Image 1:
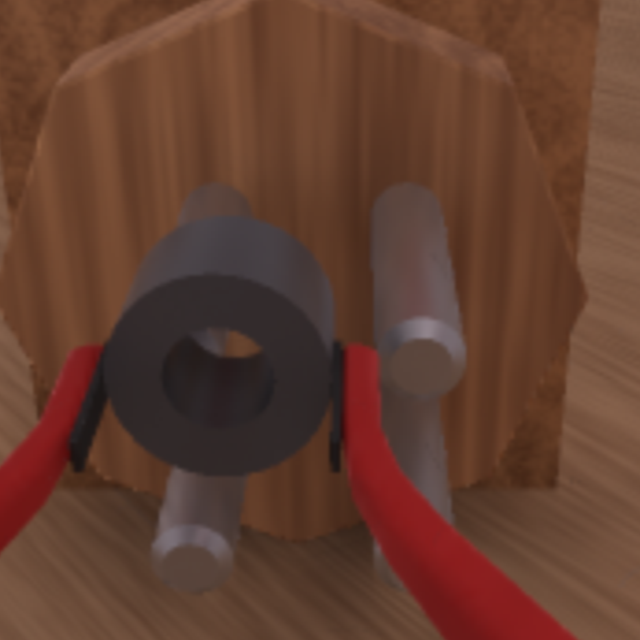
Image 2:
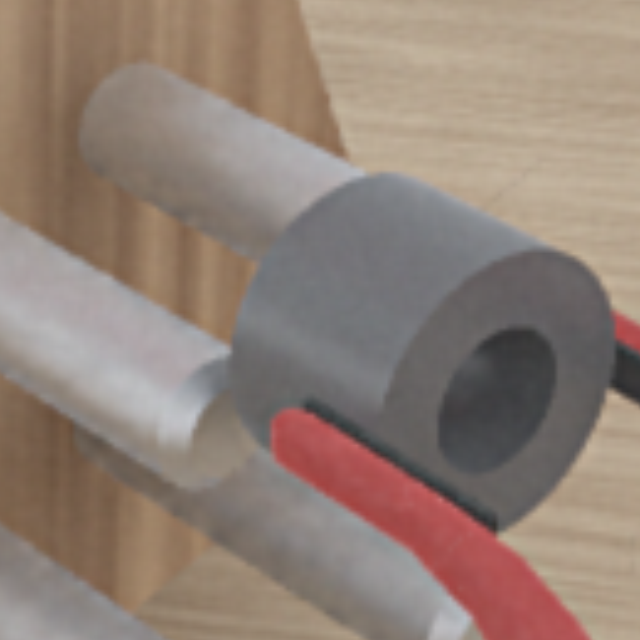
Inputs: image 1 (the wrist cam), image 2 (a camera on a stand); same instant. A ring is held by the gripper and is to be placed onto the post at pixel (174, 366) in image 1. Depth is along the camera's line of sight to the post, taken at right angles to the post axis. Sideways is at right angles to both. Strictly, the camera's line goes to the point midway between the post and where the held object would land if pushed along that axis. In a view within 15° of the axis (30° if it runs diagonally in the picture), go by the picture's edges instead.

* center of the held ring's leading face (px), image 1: (232, 312)
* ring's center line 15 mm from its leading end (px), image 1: (221, 366)
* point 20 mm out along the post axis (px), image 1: (152, 443)
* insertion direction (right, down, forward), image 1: [0.00, -0.47, 0.88]
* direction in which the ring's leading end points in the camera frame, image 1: [0.00, -0.47, 0.88]
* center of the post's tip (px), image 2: (228, 431)
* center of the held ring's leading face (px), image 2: (347, 317)
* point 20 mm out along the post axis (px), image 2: (383, 526)
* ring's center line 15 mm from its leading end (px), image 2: (468, 385)
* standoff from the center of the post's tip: 4 mm
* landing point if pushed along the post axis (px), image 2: (313, 298)
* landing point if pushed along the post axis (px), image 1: (235, 297)
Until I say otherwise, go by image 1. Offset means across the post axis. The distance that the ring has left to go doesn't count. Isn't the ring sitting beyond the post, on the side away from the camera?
No
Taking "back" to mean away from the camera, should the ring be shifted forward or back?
back
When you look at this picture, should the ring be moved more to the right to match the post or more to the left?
left
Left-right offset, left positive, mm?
-6 mm
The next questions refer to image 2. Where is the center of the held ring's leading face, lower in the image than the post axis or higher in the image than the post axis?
higher
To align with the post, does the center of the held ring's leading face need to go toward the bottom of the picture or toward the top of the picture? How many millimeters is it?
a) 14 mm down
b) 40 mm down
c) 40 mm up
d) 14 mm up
a
